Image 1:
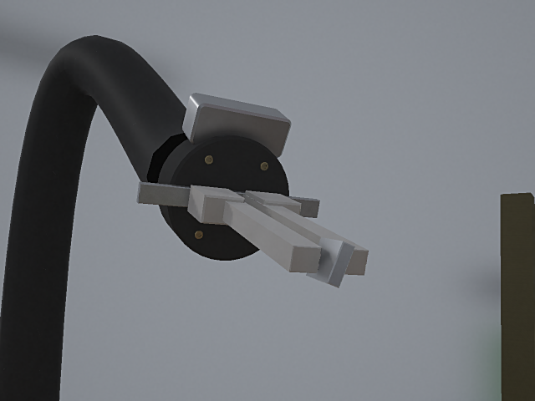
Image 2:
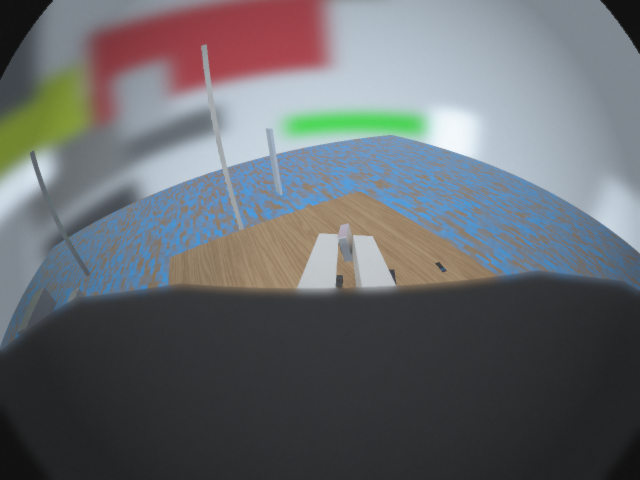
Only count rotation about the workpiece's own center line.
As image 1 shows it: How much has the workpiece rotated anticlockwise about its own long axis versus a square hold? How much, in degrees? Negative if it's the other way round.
-18
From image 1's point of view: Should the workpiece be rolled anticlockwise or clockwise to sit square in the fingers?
anticlockwise
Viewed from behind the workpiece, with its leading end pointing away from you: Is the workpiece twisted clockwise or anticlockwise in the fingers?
anticlockwise
